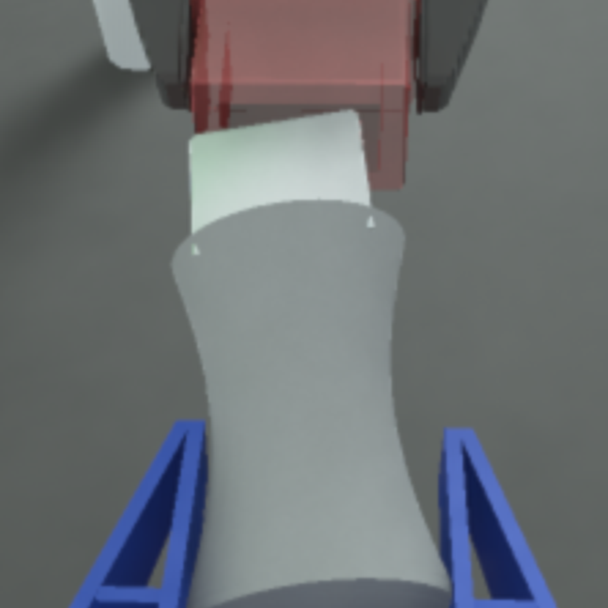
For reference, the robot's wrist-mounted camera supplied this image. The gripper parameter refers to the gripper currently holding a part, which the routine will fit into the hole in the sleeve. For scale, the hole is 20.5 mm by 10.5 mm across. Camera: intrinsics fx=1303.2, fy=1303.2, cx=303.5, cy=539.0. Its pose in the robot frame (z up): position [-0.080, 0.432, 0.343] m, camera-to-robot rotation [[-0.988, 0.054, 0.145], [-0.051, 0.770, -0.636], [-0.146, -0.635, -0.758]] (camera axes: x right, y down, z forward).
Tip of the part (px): [279, 154]
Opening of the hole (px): [300, 138]
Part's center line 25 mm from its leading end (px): [292, 307]
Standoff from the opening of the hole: 8.4 mm
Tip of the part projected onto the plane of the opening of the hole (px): [282, 110]
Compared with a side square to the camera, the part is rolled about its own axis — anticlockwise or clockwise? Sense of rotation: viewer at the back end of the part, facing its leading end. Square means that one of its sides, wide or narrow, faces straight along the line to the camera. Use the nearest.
Anticlockwise
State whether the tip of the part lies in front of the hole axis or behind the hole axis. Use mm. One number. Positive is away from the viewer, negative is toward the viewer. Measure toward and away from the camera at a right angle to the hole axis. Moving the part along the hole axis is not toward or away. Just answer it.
-4.1
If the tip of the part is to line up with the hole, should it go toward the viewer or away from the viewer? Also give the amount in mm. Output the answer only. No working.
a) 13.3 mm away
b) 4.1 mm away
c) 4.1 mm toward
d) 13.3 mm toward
b
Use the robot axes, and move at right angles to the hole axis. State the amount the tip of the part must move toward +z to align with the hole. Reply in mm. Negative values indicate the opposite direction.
-4.5
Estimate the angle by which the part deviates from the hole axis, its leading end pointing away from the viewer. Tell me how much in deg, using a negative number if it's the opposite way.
-1
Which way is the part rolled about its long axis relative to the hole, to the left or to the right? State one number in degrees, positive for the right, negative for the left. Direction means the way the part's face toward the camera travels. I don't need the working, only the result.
-7
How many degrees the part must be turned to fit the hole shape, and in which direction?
7° clockwise
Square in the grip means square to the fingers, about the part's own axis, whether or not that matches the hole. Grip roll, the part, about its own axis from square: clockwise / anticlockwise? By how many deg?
Anticlockwise, 8°
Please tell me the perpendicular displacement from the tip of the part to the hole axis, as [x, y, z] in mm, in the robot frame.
[-1.6, -0.4, -4.5]
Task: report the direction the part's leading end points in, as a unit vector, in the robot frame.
[0.10, -0.99, 0.13]
